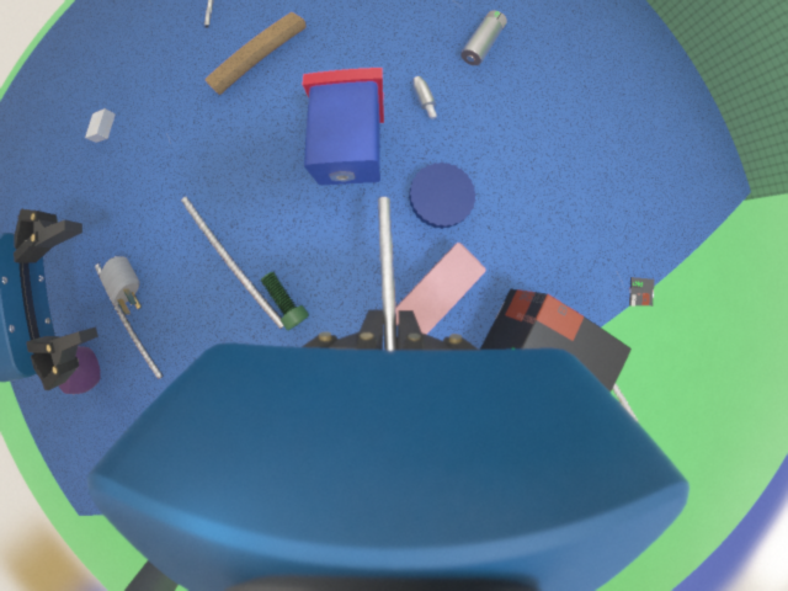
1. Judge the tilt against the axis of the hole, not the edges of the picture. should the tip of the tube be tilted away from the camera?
no
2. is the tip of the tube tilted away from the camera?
yes
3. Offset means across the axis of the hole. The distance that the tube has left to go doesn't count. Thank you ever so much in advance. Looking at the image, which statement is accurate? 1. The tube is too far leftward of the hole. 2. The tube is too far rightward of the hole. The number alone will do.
2
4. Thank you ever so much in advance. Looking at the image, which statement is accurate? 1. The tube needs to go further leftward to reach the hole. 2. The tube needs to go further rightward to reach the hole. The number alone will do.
1
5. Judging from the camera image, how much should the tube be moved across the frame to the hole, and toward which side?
22.1 mm toward the left
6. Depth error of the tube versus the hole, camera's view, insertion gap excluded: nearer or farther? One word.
nearer
